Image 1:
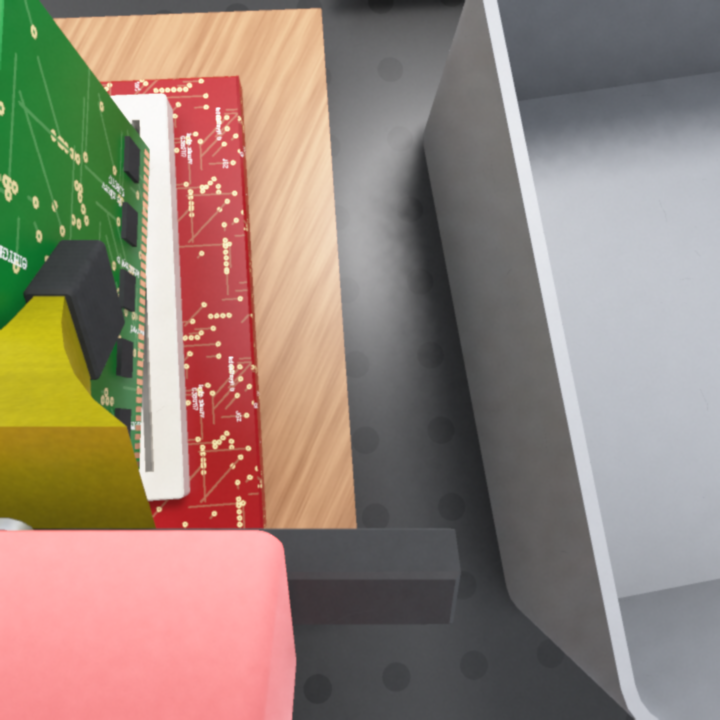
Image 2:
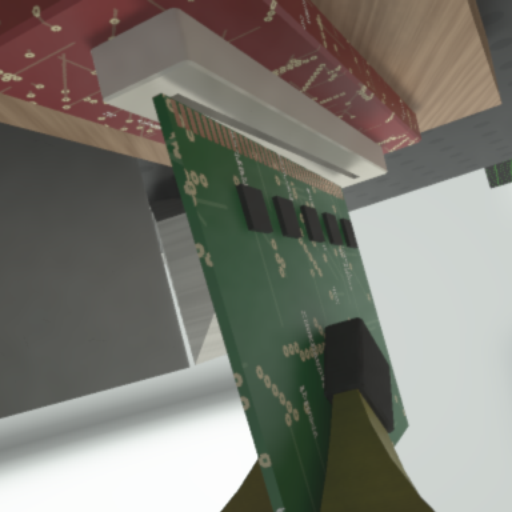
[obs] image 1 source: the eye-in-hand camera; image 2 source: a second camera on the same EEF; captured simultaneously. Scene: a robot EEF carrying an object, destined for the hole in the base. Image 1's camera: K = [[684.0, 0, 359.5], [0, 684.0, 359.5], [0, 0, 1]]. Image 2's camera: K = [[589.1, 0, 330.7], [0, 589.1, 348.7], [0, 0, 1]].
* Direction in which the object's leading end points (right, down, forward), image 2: [-0.28, -0.96, -0.04]
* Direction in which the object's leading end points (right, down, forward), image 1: [0.00, 0.10, 0.99]
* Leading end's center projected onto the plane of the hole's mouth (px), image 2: (275, 142)
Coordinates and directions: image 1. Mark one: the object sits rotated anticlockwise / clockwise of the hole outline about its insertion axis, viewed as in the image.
clockwise
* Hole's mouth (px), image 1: (142, 291)
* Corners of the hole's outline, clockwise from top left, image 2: (173, 101), (184, 96), (358, 176), (351, 178)
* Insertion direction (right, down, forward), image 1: [-0.04, 0.10, 0.99]
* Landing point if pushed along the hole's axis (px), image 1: (144, 327)
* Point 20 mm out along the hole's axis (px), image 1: (115, 271)
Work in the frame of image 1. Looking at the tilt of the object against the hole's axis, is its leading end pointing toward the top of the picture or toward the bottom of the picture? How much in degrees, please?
0°
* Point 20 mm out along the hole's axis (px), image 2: (316, 245)
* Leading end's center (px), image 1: (141, 325)
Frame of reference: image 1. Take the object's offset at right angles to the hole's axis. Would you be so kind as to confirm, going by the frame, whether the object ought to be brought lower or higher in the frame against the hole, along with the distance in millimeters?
Higher, 8.3 mm
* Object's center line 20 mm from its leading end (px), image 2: (307, 257)
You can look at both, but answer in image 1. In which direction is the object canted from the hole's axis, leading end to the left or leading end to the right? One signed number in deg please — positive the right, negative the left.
+3
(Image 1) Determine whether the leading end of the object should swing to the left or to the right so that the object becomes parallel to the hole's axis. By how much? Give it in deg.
3° left
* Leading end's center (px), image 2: (278, 156)
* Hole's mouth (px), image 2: (293, 149)
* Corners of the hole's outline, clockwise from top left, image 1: (131, 125), (140, 125), (153, 464), (144, 465)
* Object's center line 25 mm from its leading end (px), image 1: (99, 305)
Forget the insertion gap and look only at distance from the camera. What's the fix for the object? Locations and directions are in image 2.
Move it away from the camera.
